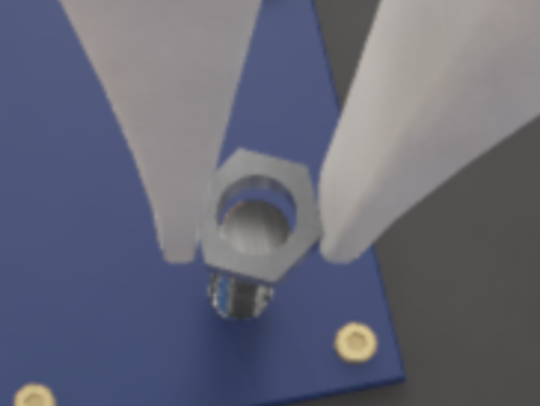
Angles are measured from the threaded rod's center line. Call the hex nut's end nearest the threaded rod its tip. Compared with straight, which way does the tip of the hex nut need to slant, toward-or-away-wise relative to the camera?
Toward the camera
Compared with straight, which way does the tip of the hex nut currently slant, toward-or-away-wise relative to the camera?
Away from the camera
